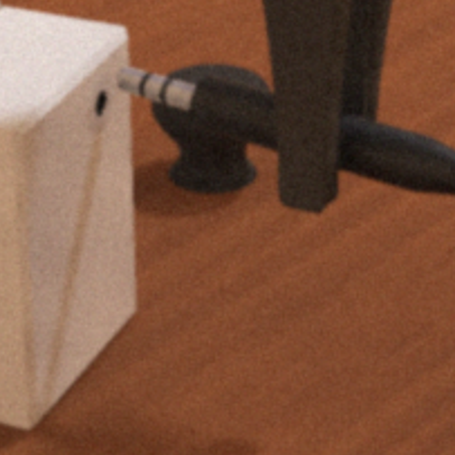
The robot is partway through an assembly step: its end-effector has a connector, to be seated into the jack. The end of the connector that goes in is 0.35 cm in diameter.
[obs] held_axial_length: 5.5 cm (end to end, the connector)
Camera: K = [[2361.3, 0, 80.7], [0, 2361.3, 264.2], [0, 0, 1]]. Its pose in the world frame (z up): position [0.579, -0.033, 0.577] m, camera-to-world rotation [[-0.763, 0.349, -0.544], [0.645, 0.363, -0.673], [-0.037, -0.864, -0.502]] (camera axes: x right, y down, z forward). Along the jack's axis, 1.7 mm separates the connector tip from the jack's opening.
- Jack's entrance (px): [100, 103]
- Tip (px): [121, 77]
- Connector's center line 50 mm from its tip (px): [435, 168]
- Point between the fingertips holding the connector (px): [327, 180]
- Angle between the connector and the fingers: 89 deg
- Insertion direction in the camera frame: [-0.90, -0.19, 0.40]
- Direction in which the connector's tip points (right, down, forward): [-0.80, -0.27, 0.54]
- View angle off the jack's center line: 66 deg
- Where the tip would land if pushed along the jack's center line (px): [110, 76]
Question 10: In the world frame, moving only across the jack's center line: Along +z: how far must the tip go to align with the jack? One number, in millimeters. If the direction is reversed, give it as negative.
-2.7
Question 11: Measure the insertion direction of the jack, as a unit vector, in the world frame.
[0.40, -0.91, 0.00]
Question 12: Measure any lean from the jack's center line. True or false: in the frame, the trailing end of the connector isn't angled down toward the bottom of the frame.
False
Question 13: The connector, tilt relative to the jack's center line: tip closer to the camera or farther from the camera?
Farther
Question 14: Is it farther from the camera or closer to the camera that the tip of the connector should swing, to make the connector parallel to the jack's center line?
Closer
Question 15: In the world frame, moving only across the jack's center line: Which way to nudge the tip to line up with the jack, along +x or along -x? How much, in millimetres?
+x, 3.1 mm
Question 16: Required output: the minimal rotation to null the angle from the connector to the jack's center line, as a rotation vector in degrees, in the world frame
[0, 0, 11]
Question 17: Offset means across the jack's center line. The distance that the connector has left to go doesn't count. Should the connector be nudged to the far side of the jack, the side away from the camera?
No
